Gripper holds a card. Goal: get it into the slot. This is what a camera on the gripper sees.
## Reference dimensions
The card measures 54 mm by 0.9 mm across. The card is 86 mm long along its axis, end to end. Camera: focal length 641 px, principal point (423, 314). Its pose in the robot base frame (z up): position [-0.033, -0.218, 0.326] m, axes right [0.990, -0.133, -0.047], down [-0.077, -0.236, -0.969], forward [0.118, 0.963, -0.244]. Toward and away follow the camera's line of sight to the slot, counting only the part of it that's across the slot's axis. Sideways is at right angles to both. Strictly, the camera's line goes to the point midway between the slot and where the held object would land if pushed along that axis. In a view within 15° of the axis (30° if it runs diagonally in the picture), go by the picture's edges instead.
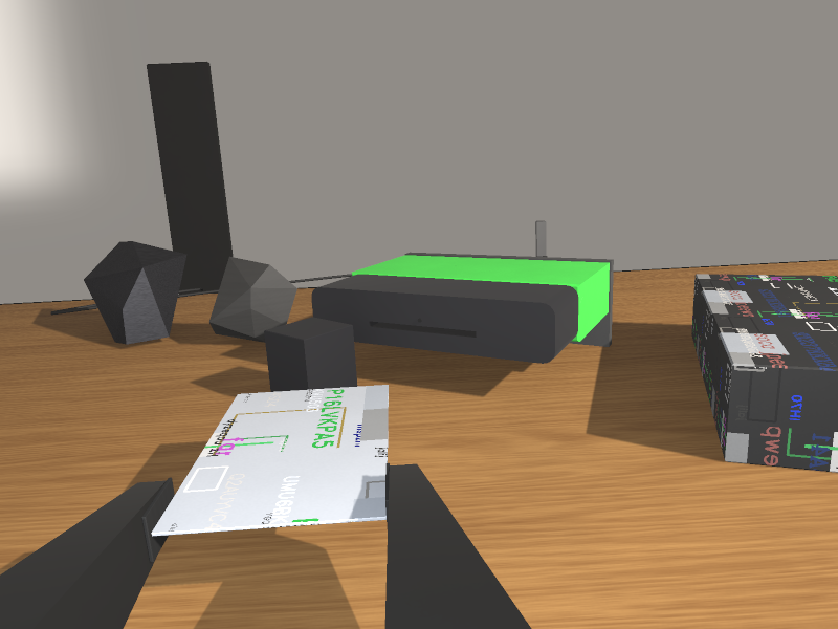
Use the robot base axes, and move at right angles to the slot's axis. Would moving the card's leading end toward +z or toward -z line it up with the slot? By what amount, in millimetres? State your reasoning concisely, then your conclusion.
Move toward the bottom of the picture ≈ -1.1 mm, along [0.40, -0.29, -0.87]
Move away from the viewer ≈ -2.9 mm, along [-0.70, 0.51, -0.50]
z: -1.1 × -0.87 + -2.9 × -0.5 = 2.4 mm
Answer: 2.4 mm +z

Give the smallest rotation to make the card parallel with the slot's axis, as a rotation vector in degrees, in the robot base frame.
[0, 0, -31]

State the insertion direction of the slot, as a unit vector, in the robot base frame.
[0.58, 0.81, 0.00]

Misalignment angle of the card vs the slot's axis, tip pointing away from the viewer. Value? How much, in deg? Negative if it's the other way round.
27

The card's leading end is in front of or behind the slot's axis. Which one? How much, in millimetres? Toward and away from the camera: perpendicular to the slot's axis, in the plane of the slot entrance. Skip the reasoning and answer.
2.9 mm behind

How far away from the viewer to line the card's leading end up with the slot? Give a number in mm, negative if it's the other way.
-2.9

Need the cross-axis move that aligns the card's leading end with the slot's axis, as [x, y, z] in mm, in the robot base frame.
[1.6, -1.1, 2.4]

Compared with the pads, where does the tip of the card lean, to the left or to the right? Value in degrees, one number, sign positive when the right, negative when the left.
0

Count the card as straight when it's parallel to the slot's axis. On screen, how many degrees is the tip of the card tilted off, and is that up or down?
15°, up

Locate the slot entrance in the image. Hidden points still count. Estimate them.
(420, 329)

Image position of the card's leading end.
(313, 390)

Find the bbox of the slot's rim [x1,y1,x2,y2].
[369, 321, 476, 337]

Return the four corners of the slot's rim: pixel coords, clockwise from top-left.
(369, 321), (476, 331), (476, 337), (369, 327)

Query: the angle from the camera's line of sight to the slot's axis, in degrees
33

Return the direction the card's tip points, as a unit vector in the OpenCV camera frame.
[-0.05, -0.25, 0.97]

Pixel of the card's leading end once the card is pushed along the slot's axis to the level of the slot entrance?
(416, 333)

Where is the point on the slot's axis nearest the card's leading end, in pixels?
(317, 384)
